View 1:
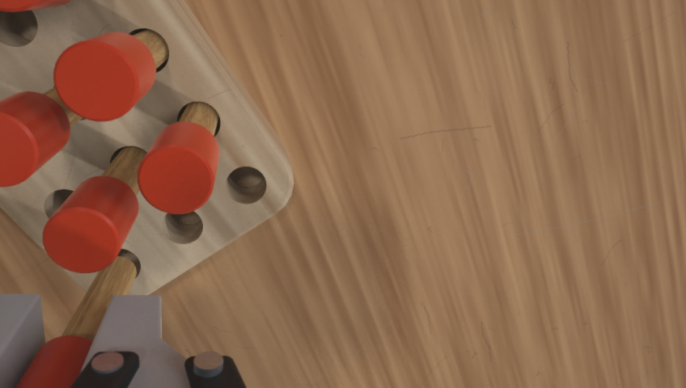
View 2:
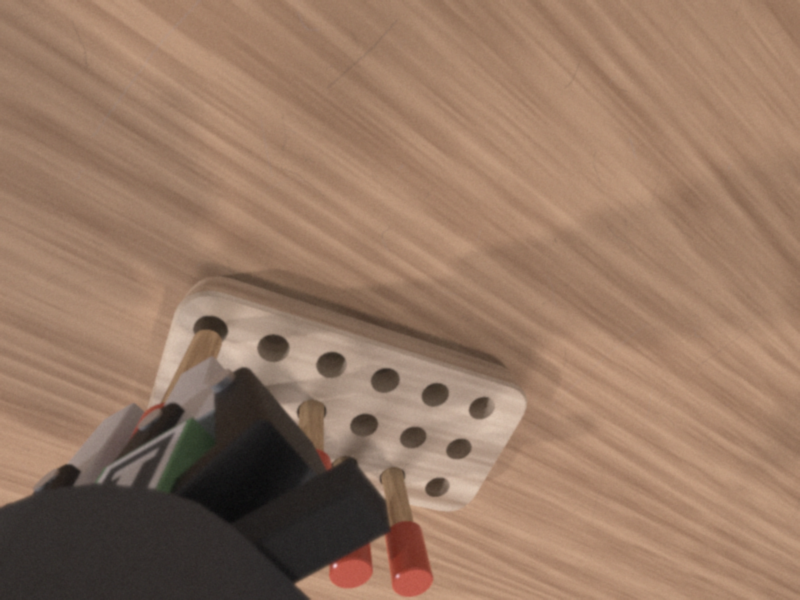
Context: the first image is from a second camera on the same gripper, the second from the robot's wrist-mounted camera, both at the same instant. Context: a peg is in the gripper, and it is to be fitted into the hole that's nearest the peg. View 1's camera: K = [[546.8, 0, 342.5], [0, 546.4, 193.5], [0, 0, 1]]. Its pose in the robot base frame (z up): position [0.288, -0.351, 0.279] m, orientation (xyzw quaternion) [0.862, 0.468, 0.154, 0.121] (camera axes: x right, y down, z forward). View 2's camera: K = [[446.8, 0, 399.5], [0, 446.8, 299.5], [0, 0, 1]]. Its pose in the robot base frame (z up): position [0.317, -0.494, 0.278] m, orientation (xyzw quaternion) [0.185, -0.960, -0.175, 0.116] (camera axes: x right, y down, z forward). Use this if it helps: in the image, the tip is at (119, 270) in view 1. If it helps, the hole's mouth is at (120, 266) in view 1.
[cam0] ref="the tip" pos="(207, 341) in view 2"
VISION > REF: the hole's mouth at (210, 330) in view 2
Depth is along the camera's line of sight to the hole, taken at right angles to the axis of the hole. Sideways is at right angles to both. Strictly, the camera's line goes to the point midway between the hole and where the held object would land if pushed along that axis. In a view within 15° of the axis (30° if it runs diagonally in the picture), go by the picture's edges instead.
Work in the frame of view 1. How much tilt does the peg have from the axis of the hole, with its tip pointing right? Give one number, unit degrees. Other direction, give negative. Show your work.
Tip at (119, 270)
30 mm back along its center line: (86, 335)
If it were straight, that would be at (87, 339)
The difference has a component of 2.2 px left
At about 5.09 px/mm, that's 2.2 / 5.09 = 0.4 mm
Its rear end leans asin(0.4 / 30) = 1° that way, so its tip points right
Answer: 1
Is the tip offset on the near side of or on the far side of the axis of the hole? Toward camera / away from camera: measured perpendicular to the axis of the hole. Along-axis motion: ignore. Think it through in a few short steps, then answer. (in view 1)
View 1: tip at (119, 270), hole at (120, 266)
View 2: tip at (207, 341), hole at (210, 330)
Let g be the gap along the axis, d the offset away from view 1's camera, and s the offset to the right in view 1
s ≈ 0.3 mm
In view 1 it looks 1.0 mm out along the axis: 0.51 g + 0.86 d = 1.0
In view 2 it looks 3.3 mm out along the axis: 0.48 g - 0.69 d + 0.54 s = 3.3
Solving: g = 4.4 mm, d = -1.5 mm
Answer: Near side
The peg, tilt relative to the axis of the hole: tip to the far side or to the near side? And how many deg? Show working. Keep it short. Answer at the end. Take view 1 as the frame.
If it were straight, the peg would be seen about 31° from end-on
It's seen about 29° from end-on
Its rear end leans 31 - 29 = 2° to the near side, so its tip points to the far side
Answer: Far side, 2°
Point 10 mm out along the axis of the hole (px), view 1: (111, 285)
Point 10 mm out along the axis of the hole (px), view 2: (203, 345)
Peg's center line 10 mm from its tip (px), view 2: (200, 357)
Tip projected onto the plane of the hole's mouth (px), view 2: (211, 334)
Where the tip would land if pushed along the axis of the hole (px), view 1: (123, 262)
